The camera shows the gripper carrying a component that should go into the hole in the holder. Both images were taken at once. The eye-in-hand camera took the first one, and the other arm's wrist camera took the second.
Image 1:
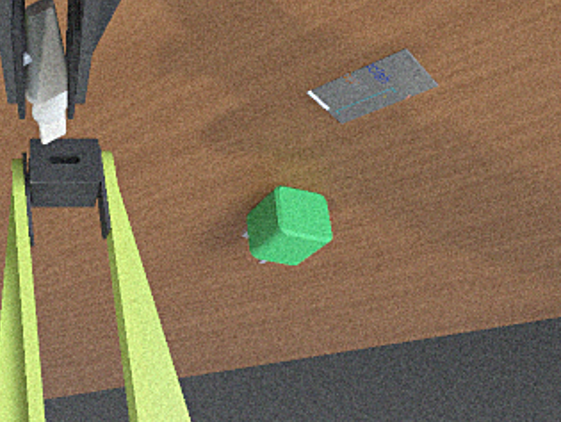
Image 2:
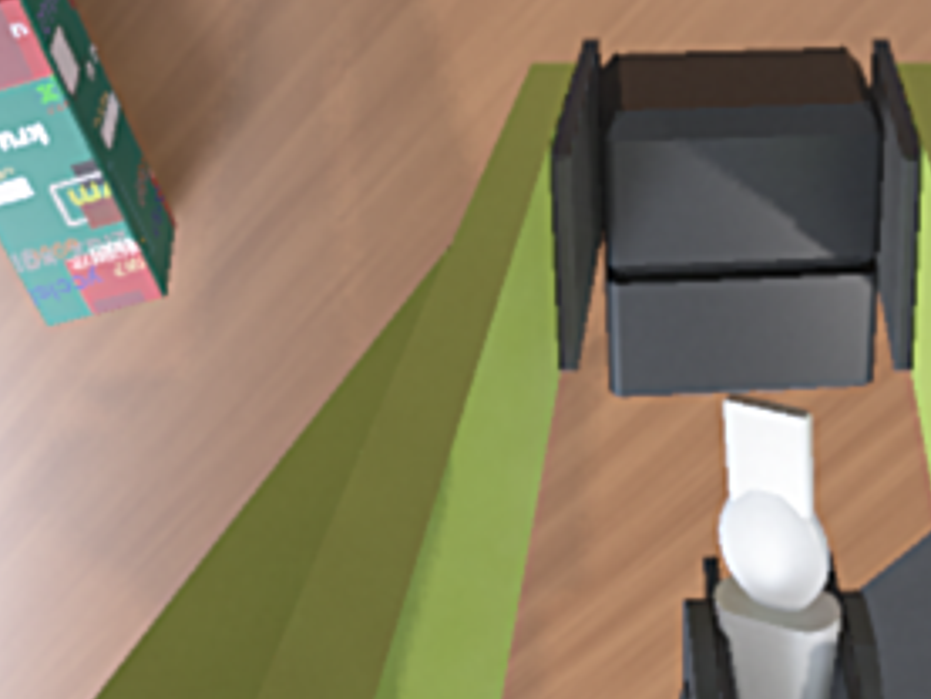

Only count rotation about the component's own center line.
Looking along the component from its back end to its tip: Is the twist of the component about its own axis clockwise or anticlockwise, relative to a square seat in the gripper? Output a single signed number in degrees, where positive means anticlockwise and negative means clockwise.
29

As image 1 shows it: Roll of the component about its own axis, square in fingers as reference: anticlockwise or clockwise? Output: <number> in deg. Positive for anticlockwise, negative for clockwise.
29

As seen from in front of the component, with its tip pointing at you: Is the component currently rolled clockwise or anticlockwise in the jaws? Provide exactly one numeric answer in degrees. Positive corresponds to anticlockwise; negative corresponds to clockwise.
-29

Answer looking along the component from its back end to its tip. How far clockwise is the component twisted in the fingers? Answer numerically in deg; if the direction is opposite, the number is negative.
-29
